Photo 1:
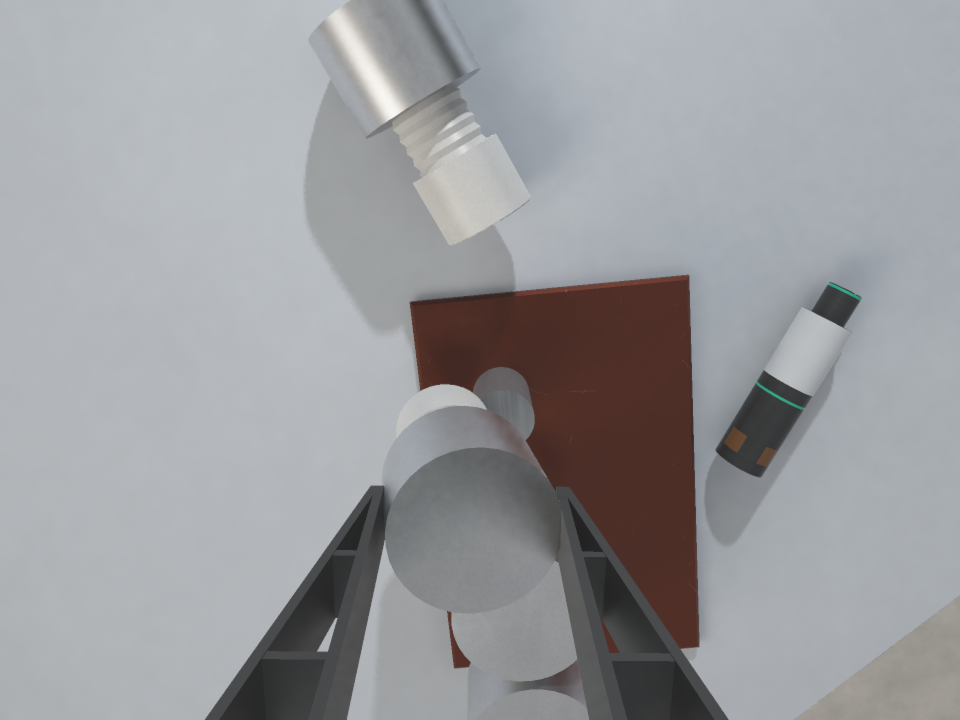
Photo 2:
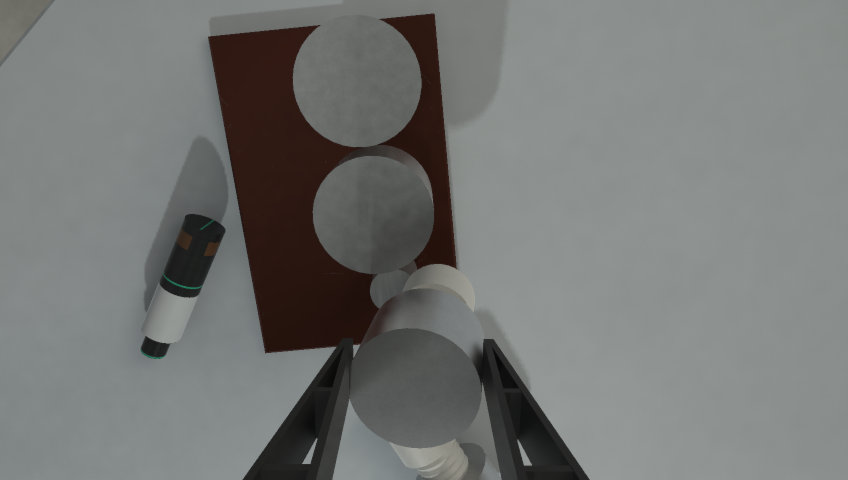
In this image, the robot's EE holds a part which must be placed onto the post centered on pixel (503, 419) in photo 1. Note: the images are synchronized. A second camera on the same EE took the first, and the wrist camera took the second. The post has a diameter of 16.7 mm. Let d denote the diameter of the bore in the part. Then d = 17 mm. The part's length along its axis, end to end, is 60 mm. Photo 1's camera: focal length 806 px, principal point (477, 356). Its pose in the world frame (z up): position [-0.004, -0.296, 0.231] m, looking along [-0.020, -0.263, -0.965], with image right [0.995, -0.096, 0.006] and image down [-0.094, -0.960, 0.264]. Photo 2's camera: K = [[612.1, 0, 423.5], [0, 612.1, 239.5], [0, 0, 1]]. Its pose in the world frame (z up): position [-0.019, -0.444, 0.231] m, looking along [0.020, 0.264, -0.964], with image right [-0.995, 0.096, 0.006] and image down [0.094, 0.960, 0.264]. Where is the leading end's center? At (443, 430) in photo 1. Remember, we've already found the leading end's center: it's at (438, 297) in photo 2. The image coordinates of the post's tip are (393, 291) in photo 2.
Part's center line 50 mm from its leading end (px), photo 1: (468, 509)
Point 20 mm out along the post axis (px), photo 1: (506, 447)
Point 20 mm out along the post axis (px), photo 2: (390, 312)
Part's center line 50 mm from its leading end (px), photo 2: (419, 369)
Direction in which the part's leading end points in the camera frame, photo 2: [0.13, -0.29, 0.95]
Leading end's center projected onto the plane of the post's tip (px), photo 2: (438, 290)
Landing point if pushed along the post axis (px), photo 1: (444, 420)
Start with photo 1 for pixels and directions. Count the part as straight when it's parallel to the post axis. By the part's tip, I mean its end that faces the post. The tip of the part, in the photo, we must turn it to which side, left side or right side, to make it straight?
right
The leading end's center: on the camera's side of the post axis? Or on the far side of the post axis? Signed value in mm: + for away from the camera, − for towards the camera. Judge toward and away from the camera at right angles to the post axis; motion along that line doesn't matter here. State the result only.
+0.2
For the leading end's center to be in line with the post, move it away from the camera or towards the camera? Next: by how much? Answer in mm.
Towards, 0.2 mm
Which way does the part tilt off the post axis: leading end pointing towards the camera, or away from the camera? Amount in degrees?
Away, 1.8°
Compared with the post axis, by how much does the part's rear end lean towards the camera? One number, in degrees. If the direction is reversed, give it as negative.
+1.8
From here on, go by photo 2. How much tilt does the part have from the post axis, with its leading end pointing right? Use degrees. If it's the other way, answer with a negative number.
+7.6
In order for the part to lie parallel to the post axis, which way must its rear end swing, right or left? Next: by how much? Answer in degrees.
Right, 7.6°
